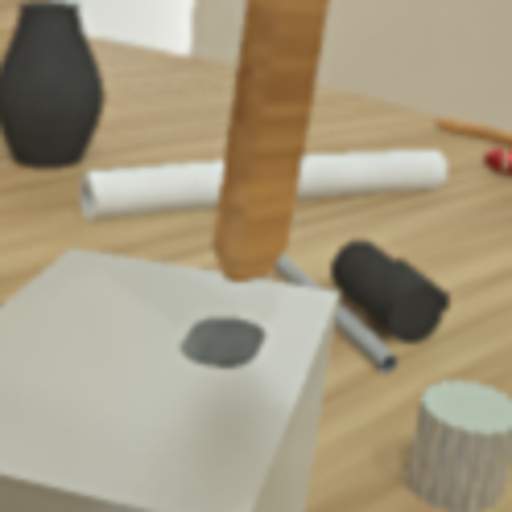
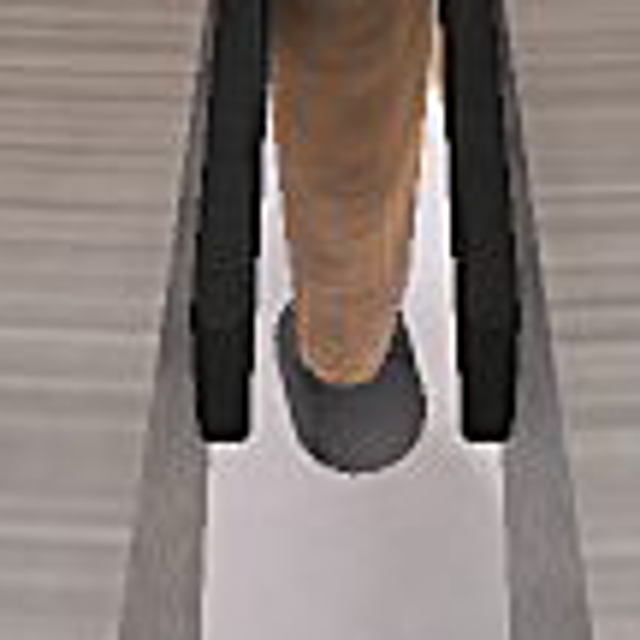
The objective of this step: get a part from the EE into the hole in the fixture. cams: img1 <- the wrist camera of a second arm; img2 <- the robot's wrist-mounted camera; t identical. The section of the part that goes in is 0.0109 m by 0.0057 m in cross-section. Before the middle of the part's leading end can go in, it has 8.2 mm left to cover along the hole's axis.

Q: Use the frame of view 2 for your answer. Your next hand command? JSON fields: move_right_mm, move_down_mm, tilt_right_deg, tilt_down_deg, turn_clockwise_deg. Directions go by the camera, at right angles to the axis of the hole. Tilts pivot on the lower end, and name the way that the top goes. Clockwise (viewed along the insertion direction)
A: {"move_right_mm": -0.9, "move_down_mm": 2.6, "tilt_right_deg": -4, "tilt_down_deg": 1, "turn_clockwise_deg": -30}
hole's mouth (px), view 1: [223, 340]
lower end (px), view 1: [245, 275]
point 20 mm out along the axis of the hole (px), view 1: [237, 185]
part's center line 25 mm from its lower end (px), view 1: [277, 73]
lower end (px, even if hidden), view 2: [354, 320]
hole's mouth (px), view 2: [349, 375]
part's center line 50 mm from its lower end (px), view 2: [354, 106]
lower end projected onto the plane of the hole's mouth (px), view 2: [362, 340]
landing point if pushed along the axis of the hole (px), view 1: [239, 335]

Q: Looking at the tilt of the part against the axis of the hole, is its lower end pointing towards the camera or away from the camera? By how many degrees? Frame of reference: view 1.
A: 0°
